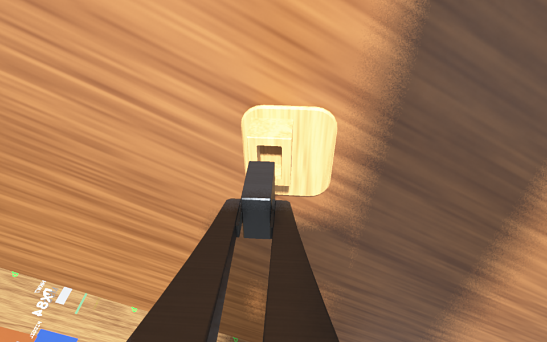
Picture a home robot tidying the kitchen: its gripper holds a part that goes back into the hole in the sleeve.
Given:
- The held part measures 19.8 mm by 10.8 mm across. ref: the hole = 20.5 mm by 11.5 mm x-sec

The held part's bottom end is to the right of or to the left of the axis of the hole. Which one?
left
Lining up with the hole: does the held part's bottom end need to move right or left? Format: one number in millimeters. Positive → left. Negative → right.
-2.1
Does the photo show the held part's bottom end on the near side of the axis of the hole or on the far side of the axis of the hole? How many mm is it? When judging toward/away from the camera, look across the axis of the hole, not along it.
near side, 3.6 mm
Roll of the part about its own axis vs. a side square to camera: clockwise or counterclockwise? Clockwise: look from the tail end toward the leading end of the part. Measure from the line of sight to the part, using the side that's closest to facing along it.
counterclockwise
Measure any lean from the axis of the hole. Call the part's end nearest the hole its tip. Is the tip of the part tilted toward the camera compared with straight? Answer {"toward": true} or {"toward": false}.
{"toward": false}
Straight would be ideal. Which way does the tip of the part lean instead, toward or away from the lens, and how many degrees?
Away from the lens, 8°
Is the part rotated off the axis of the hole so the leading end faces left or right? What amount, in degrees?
0°
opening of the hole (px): (269, 163)
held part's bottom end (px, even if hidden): (262, 180)
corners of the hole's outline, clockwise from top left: (256, 145), (281, 146), (281, 179), (258, 178)
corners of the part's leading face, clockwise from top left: (249, 161), (273, 161), (273, 198), (251, 197)
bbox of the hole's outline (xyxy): [256, 145, 281, 179]
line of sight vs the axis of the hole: 41°
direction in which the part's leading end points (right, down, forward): [0.06, -0.56, 0.83]
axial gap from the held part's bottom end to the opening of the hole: 15.9 mm
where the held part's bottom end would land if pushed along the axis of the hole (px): (266, 156)
